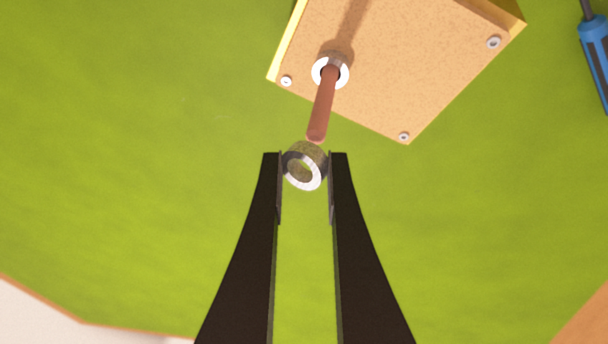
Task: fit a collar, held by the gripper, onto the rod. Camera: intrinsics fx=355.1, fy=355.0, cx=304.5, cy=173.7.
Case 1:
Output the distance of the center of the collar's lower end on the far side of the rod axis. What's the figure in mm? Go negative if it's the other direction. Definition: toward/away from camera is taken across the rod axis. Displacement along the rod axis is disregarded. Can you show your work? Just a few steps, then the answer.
Leading end at (310, 159), rod at (314, 139)
Gap along the axis ≈ 9.7 mm
Pushed straight on, it lands at (314, 141)
Its miss has a component of 1.2 px further from the camera
Scale that way ≈ 1.94 px/mm
Offset = 1.2 / 1.94 = 0.6 mm
So: 0.6
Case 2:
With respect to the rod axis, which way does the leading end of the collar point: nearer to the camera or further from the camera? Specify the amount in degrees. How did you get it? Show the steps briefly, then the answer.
Leading end at (310, 159)
10 mm back along its center line: (295, 175)
If it were straight, that would be at (305, 181)
The difference has a component of 1.2 px nearer to the camera
At about 1.88 px/mm, that's 1.2 / 1.88 = 0.6 mm
Its tail end leans asin(0.6 / 10) = 3° that way, so its leading end points further from the camera
So: 3° further
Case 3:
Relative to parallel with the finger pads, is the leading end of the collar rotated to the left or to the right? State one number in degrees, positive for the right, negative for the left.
30
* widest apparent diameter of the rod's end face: 12 px
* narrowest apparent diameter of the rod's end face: 9 px
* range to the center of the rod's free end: 13.2 cm
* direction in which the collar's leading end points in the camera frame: [0.50, -0.57, 0.65]
